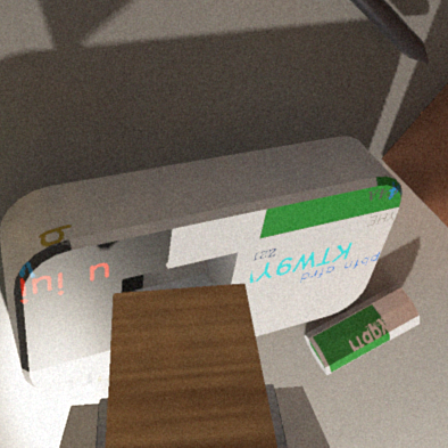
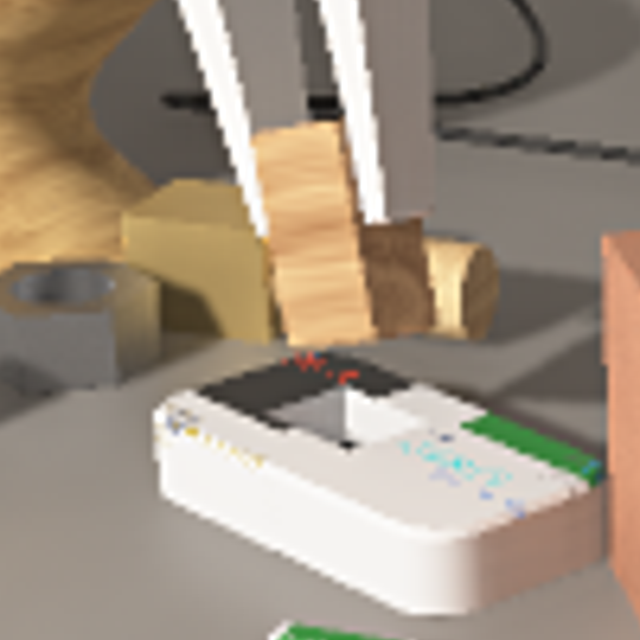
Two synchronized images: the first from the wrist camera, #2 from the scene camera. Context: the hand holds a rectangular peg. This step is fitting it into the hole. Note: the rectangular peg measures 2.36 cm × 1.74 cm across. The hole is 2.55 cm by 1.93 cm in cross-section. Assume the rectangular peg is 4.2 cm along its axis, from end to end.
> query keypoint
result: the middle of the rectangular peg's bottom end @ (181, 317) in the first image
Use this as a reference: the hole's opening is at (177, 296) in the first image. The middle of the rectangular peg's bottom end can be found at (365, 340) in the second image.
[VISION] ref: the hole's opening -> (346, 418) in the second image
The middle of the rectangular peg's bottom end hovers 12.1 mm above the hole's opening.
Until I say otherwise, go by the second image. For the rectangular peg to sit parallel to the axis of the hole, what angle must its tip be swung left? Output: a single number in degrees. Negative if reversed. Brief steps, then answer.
Tip at (365, 340)
30 mm back along its center line: (337, 186)
If it were straight, that would be at (356, 193)
The difference has a component of 18.5 px left
At about 5.39 px/mm, that's 18.5 / 5.39 = 3.4 mm
Its rear end leans asin(3.4 / 30) = 7° that way, so its tip points right
Answer: +7

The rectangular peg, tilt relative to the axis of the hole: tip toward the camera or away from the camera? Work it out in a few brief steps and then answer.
If it were straight, the rectangular peg would be seen about 68° from end-on
It's seen about 87° from end-on
Its rear end leans 87 - 68 = 19° away from the camera, so its tip points toward the camera
Answer: Toward

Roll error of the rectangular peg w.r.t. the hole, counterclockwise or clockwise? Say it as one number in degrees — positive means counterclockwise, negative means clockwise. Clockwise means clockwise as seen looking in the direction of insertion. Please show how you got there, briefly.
Across its tip, its midline runs from (336, 346) to (393, 334)
Matched to the hole, that would run from (333, 346) to (396, 334)
So it's rolled about 7° counterclockwise
Answer: +7

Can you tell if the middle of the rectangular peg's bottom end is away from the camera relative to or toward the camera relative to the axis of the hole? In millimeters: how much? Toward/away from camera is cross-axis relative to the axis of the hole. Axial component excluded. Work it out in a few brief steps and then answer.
The second image: tip at (365, 340), hole at (346, 418)
The first image: tip at (181, 317), hole at (177, 296)
Let g be the gap along the axis, d the offset away from the second image's camera, and s the offset to the right in the second image
s ≈ 4.4 mm
In the second image it looks 14.8 mm out along the axis: 0.92 g + 0.39 d = 14.8
In the first image it looks 3.9 mm out along the axis: 0.82 g - 0.49 d - 0.3 s = 3.9
Solving: g = 12.1 mm, d = 9.5 mm
Answer: 9.5 mm away
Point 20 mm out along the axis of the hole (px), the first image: (215, 374)
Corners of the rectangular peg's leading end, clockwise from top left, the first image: (120, 293), (237, 283), (237, 340), (128, 349)
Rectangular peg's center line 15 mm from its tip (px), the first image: (186, 383)
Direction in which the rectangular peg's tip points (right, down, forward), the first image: [-0.06, -0.55, 0.83]
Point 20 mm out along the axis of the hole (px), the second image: (340, 321)
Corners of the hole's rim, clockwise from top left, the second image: (263, 413), (344, 386), (429, 422), (348, 451)
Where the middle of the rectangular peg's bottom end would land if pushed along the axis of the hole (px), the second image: (369, 397)
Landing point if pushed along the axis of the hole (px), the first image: (159, 271)
